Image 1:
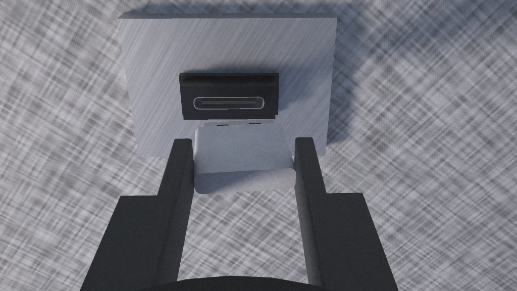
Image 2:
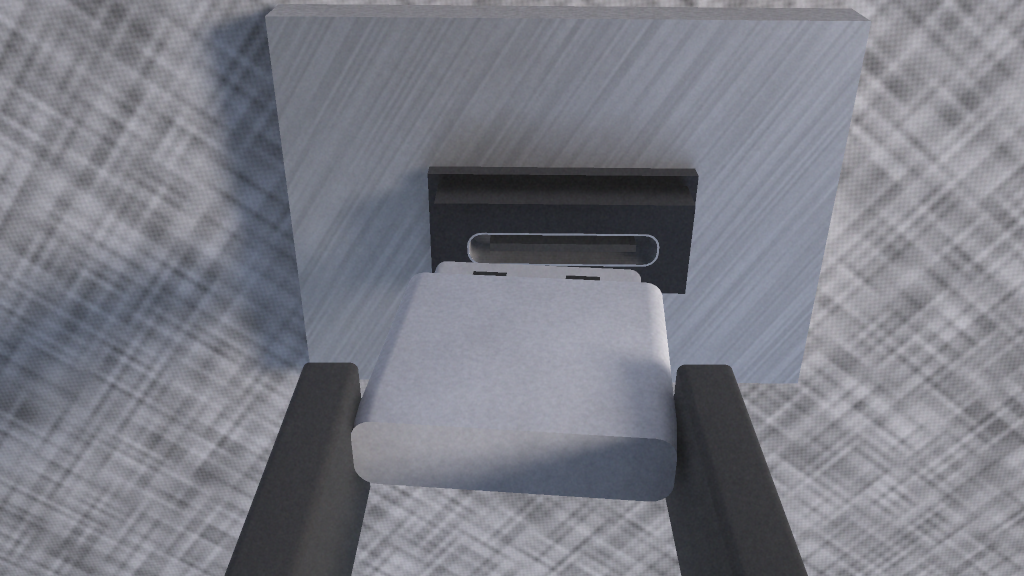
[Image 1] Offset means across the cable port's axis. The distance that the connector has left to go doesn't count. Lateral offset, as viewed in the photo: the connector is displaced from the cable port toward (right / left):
Right
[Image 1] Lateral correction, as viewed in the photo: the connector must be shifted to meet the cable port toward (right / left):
Left
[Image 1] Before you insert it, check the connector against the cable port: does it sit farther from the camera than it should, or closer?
Farther
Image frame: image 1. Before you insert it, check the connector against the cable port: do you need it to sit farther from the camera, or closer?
Closer
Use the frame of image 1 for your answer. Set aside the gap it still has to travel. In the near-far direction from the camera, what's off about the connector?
It's too far from the camera.
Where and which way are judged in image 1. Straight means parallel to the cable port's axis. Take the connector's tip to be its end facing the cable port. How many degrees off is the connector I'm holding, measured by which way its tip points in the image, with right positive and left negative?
-5°
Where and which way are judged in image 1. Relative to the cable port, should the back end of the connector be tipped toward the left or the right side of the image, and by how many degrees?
Toward the left side, 5 degrees
